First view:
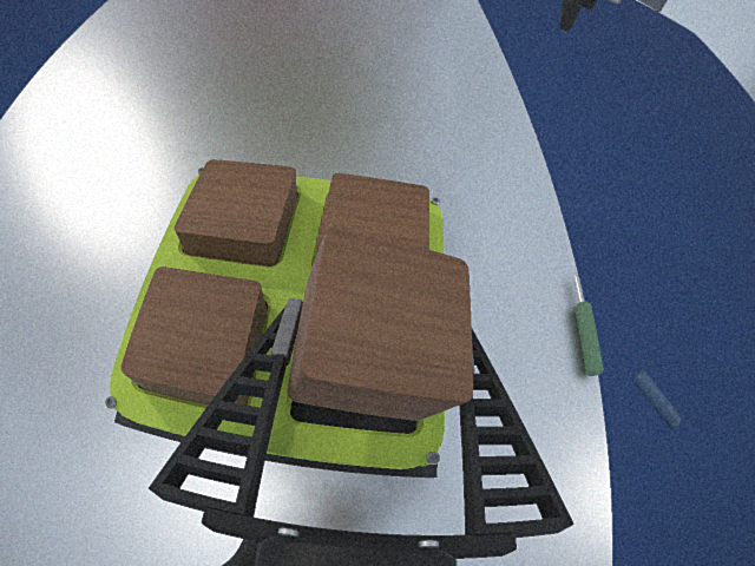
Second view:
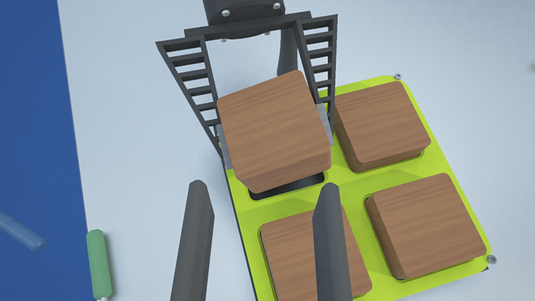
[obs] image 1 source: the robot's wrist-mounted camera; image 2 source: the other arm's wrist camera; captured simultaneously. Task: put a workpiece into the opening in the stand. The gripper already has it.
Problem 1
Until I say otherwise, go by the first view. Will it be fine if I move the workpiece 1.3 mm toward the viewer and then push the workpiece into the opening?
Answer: Not yet. Tilt the workpiece's tail end 12° to the left, pivoting on its leading end. Then make that move, and push it straight in.
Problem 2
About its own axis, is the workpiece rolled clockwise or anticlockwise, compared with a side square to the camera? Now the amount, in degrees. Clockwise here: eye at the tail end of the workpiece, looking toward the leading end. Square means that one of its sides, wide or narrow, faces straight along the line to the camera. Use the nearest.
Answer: anticlockwise, 34°
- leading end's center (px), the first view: (365, 345)
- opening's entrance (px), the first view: (359, 366)
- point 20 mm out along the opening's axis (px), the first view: (363, 352)
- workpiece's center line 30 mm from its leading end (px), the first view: (390, 318)
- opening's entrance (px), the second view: (278, 154)
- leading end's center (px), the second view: (280, 144)
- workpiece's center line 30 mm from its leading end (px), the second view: (272, 127)
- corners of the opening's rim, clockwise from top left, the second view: (231, 130), (303, 112), (327, 180), (251, 201)
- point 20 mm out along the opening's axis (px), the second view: (279, 144)
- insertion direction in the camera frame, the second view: [0.00, 0.38, 0.92]
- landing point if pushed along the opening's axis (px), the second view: (278, 156)
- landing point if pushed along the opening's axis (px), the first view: (360, 364)
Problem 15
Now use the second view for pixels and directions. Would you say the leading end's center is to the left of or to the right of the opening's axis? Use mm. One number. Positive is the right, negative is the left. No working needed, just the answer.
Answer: +0.3
